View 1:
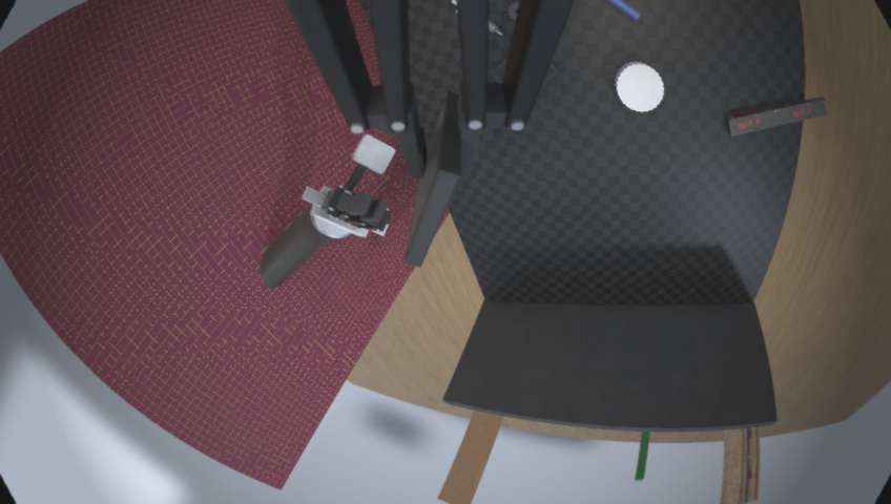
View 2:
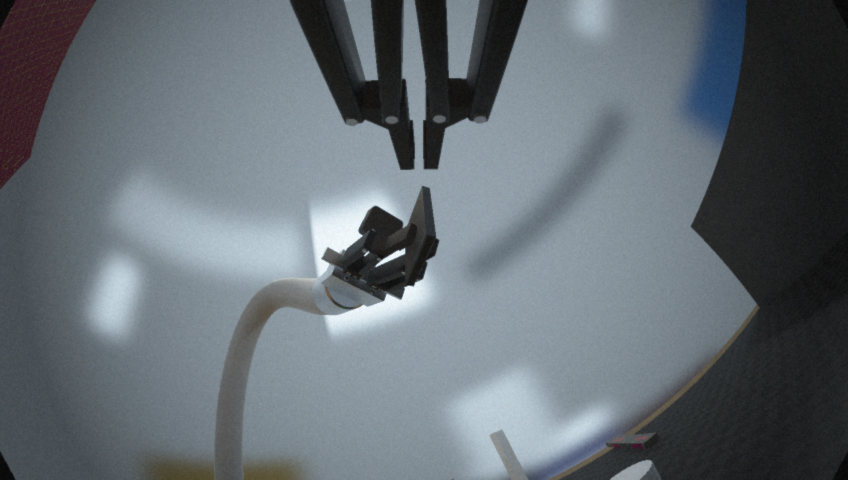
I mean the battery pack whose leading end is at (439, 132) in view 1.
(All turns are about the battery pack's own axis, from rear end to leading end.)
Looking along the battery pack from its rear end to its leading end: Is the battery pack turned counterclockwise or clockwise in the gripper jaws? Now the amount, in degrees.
Clockwise, 19°
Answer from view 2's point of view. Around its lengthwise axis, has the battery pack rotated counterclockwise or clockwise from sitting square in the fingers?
Counterclockwise
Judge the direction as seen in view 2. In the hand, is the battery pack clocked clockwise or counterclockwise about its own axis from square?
Counterclockwise
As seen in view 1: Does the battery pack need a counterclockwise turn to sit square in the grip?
Yes
